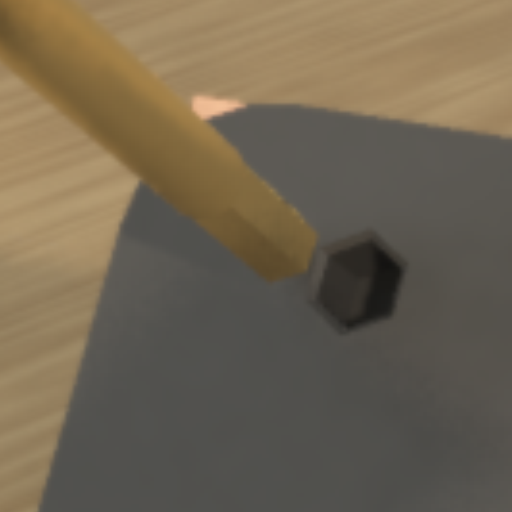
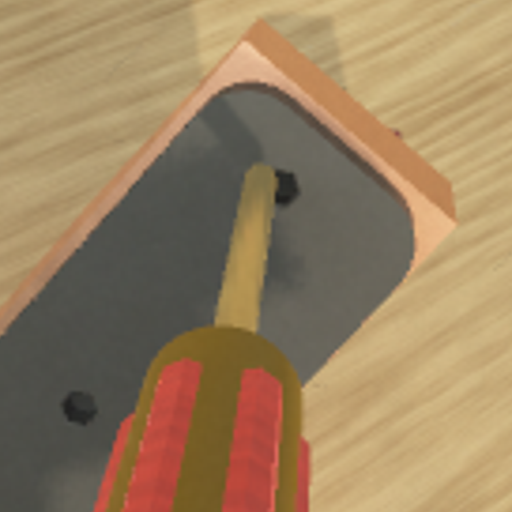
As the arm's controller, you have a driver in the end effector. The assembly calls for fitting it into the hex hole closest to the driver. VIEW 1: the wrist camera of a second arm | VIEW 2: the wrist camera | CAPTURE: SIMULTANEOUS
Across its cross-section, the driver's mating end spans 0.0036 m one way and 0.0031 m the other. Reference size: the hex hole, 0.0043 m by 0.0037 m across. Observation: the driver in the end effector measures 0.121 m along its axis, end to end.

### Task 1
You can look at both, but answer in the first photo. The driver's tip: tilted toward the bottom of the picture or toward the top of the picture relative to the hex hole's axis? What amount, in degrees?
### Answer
1 deg up
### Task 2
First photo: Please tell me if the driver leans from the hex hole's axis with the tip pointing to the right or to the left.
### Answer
Left
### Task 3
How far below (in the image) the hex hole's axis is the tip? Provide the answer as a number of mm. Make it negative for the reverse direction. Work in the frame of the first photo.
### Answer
-1.1
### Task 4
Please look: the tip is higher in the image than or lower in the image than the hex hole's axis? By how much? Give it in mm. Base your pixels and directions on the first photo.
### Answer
1.1 mm higher
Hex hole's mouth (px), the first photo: (356, 281)
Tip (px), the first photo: (282, 247)
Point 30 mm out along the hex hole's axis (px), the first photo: (69, 48)
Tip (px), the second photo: (261, 177)
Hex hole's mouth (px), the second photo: (279, 188)
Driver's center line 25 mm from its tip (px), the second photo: (248, 250)
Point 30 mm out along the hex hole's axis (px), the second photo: (254, 267)
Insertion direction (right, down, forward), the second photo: [0.14, -0.14, 0.98]
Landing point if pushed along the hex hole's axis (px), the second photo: (263, 171)
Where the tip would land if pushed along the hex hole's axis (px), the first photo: (306, 265)
